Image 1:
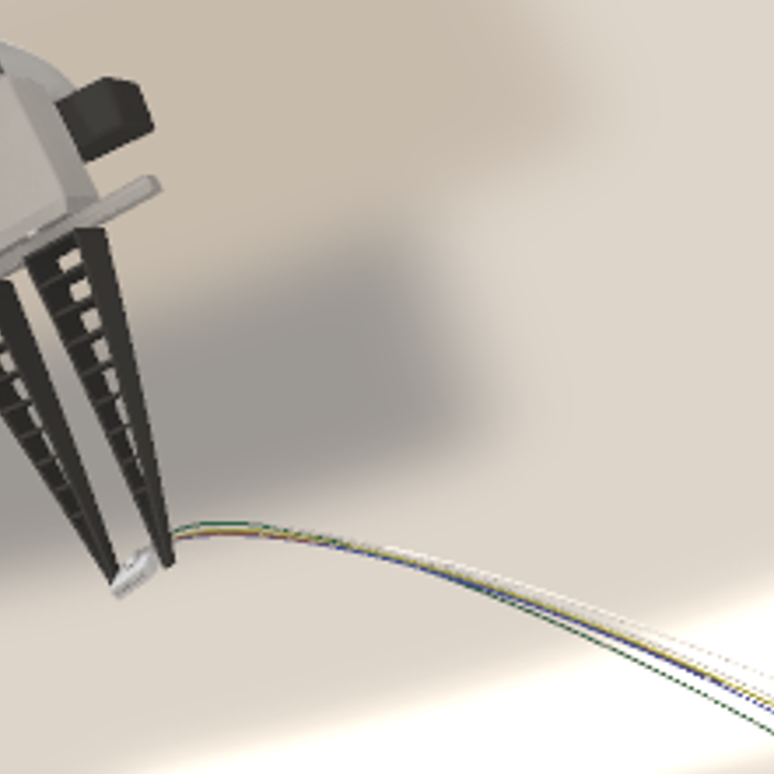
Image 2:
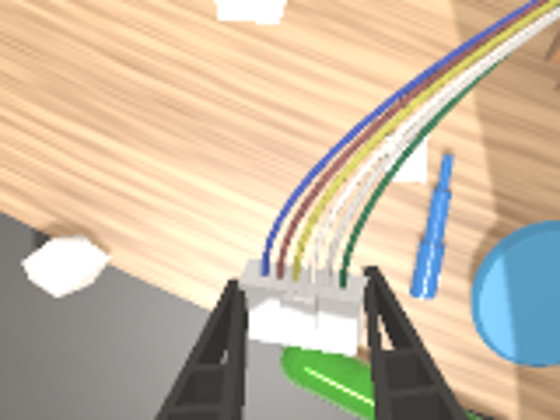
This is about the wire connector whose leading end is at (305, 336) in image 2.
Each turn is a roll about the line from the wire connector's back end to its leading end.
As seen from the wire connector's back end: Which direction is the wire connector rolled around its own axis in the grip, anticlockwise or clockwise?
clockwise
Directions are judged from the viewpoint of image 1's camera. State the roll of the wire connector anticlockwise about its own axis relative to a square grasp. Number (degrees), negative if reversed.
16
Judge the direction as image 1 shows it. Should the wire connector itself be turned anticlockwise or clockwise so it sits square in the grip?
clockwise
